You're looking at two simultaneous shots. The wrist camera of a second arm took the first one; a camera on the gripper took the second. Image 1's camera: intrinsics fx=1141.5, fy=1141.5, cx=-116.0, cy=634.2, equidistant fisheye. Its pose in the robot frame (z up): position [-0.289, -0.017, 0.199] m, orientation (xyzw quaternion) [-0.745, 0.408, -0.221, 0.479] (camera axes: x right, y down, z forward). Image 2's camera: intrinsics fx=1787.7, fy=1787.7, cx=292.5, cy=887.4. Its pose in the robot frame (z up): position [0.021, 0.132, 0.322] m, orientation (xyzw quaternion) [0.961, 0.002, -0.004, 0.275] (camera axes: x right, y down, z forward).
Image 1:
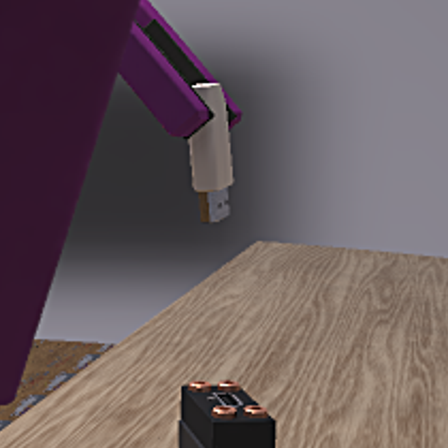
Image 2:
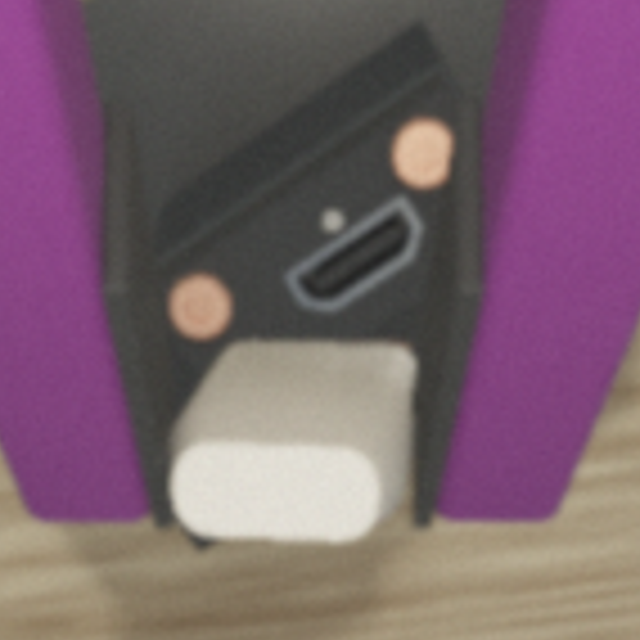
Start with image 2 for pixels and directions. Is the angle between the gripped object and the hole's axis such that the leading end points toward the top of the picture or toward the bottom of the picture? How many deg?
Down, 3.0°
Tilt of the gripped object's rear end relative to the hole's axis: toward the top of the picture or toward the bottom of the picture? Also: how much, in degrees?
Up, 3.0°
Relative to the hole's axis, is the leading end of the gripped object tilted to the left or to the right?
Right
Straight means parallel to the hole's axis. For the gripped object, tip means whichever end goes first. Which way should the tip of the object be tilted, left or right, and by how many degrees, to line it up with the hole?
Left, 6.0 degrees
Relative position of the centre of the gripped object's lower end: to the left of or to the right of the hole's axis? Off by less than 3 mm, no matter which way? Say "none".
Left
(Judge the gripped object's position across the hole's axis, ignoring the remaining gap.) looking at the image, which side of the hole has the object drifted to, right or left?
left
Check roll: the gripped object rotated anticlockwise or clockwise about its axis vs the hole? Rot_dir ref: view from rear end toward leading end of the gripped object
Clockwise
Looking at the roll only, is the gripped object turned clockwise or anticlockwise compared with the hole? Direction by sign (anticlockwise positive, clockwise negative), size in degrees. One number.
-33.5
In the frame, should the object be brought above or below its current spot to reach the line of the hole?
Below
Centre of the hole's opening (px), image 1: [228, 399]
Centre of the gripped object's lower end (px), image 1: [216, 218]
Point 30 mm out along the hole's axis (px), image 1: [230, 299]
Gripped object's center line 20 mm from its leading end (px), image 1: [210, 148]
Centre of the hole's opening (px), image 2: [357, 260]
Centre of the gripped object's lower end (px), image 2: [329, 365]
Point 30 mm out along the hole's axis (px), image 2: [364, 330]
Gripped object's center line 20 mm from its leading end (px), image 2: [304, 424]
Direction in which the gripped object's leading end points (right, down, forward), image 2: [0.11, -0.48, 0.87]
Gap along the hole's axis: 54 mm
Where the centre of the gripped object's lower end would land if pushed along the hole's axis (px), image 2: [325, 230]
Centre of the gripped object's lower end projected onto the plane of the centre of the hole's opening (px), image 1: [213, 400]
